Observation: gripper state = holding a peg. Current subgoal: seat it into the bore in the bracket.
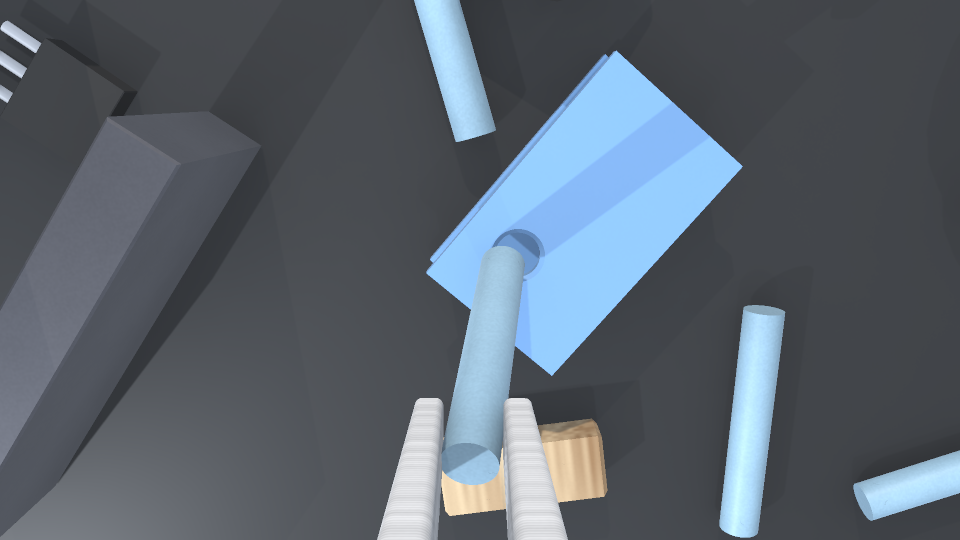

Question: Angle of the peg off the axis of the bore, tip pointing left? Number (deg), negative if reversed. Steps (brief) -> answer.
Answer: Tip at [502, 264]
50 mm back along its center line: [481, 393]
If it were straight, that would be at [511, 314]
The difference has a component of 29.1 px left
At about 4.82 px/mm, that's 29.1 / 4.82 = 6.0 mm
Its rear end leans asin(6.0 / 50) = 7° that way, so its tip points right
Answer: -7

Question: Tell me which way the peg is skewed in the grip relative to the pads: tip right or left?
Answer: right

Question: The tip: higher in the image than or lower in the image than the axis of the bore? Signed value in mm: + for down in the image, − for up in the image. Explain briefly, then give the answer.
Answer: Tip at [502, 264], bore at [517, 255]
Gap along the axis ≈ 2.4 mm
Pushed straight in, it lands at [502, 262]
Its miss has a component of 6.8 px down in the image
Scale that way ≈ 3.68 px/mm
Offset = 6.8 / 3.68 = 1.8 mm
Answer: 1.8

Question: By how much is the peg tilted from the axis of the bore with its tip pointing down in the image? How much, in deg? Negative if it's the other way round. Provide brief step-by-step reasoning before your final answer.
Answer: Tip at [502, 264]
50 mm back along its center line: [481, 393]
If it were straight, that would be at [511, 314]
The difference has a component of 84.4 px down in the image
At about 4.6 px/mm, that's 84.4 / 4.6 = 18.3 mm
Its rear end leans asin(18.3 / 50) = 21° that way, so its tip points up in the image
Answer: -21

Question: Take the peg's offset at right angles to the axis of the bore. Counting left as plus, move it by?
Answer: -4.0 mm
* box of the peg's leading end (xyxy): [481, 245, 524, 282]
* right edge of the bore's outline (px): [540, 255]
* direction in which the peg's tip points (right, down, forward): [0.11, -0.56, 0.82]
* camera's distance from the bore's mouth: 21.4 cm
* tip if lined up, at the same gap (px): [518, 257]
